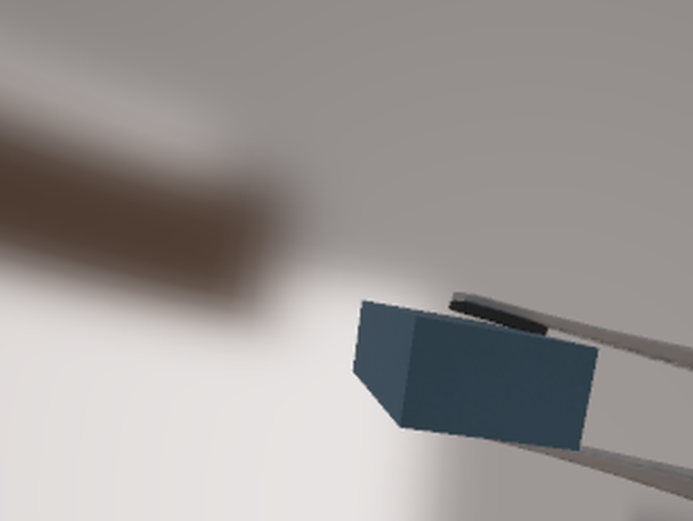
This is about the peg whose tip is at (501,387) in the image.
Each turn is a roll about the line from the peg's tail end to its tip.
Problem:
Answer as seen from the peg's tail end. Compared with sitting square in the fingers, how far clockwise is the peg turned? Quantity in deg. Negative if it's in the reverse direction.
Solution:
+5.6
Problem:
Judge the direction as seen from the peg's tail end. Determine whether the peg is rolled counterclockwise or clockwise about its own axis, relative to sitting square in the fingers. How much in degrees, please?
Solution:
5.6 degrees clockwise
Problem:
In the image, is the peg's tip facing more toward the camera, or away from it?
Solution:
Toward
